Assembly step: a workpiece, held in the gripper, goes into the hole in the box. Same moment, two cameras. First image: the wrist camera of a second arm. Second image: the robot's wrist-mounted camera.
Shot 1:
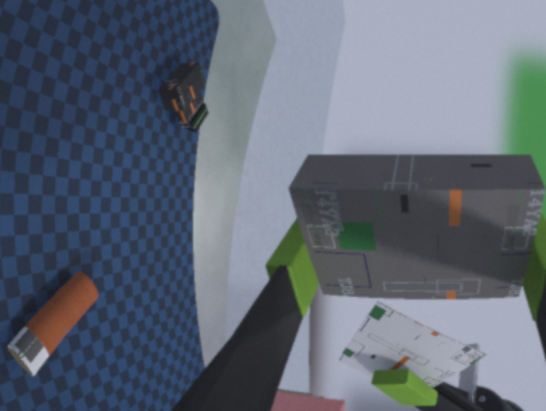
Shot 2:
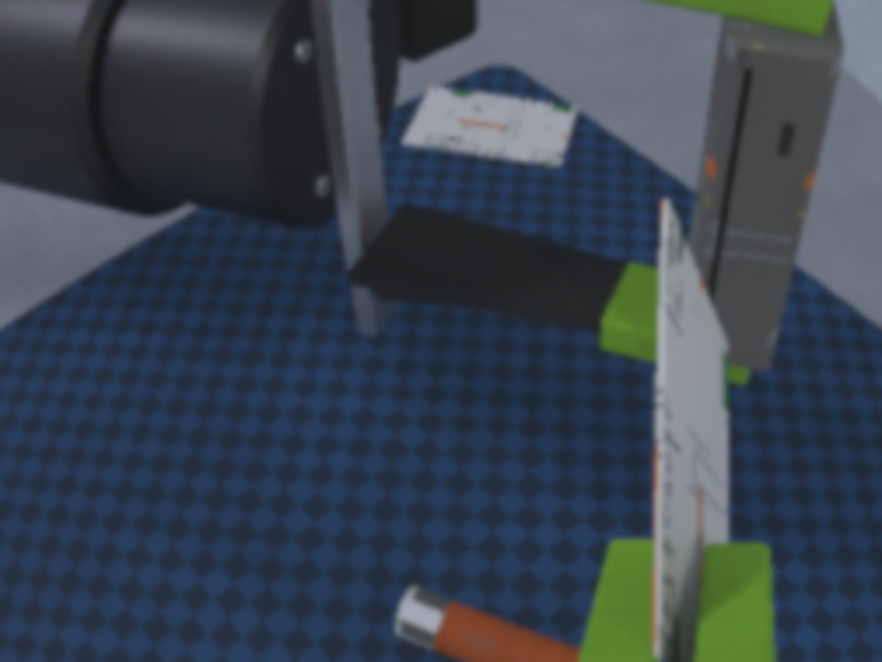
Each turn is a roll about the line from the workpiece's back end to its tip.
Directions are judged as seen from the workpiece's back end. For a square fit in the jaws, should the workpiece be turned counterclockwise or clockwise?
Clockwise
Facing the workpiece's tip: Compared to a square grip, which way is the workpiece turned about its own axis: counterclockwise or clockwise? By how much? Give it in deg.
Clockwise, 8°
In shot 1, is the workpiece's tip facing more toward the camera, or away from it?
Toward
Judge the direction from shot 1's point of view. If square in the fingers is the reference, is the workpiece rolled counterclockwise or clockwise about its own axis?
Clockwise
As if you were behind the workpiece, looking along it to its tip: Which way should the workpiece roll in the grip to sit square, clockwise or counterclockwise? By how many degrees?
Clockwise, 8°
